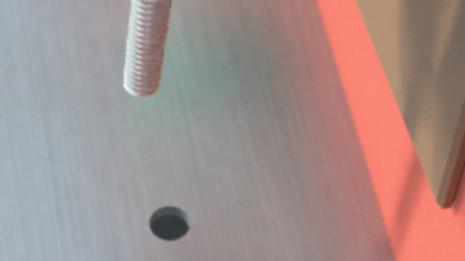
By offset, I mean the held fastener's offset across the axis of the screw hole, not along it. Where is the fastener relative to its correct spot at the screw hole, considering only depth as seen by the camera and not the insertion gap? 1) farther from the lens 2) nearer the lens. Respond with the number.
1

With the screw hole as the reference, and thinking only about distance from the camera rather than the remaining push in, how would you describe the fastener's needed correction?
Closer to the camera

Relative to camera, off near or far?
Far

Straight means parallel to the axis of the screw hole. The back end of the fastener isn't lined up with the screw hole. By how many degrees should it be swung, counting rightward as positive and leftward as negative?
-6°

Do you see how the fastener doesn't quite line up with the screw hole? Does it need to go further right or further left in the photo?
It needs to go further right.

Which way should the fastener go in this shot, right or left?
It should go right.
